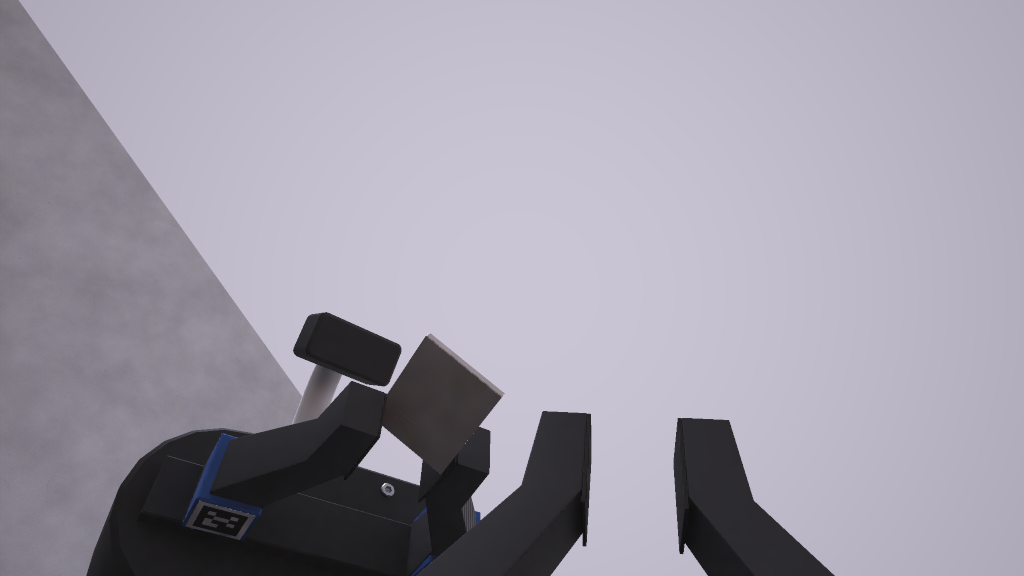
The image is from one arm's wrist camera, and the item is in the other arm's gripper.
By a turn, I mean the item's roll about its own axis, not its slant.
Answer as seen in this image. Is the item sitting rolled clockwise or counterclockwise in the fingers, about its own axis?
clockwise

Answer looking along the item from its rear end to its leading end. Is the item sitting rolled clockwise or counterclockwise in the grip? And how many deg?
29° counterclockwise

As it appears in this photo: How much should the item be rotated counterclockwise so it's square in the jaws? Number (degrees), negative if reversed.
29

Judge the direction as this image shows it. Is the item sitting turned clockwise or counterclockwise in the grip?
clockwise
